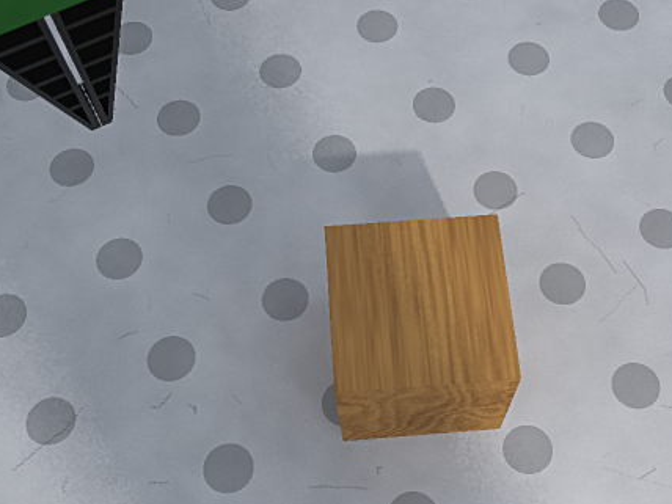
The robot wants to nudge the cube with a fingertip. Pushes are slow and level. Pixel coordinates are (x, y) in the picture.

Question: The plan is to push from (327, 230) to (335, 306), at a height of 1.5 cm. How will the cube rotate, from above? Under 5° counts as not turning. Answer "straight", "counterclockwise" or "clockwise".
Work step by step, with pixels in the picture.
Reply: In the picture, it goes mostly down.
The center of mass is at (416, 332). Projected to the push's height, it's at (415, 348).
The push's line passes left of the center of mass.
Pushing down, left of the center of mass, turns it counterclockwise.
Answer: counterclockwise
